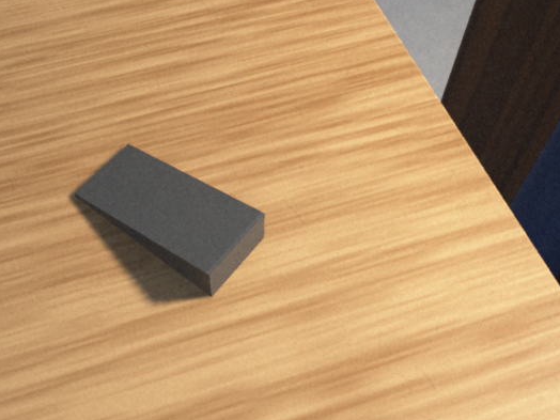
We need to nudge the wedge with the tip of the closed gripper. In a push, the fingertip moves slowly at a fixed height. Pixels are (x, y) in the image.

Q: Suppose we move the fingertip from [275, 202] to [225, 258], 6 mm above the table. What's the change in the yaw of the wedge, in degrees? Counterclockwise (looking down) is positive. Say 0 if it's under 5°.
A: -26
